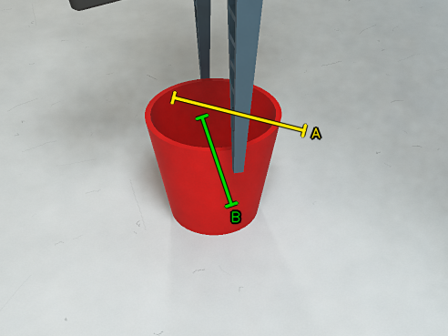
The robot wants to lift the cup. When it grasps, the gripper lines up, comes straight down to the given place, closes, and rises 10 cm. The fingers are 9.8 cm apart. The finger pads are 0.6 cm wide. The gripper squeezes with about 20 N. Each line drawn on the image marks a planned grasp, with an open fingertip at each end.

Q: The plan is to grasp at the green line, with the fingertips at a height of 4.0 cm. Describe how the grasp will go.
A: It's held firmly, and lifts cleanly.
